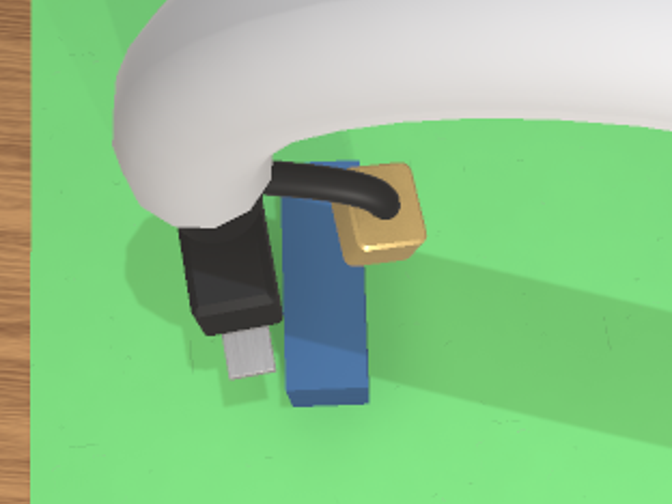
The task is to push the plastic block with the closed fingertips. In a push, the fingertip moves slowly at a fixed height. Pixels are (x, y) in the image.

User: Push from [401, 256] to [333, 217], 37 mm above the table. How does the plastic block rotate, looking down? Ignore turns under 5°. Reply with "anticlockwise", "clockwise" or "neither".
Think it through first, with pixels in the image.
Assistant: In the image, it goes mostly left.
The center of mass is at [325, 285]. Projected to the push's height, it's at [324, 277].
The push's line passes above the center of mass.
Pushing left, above the center of mass, turns it counterclockwise.
Answer: anticlockwise
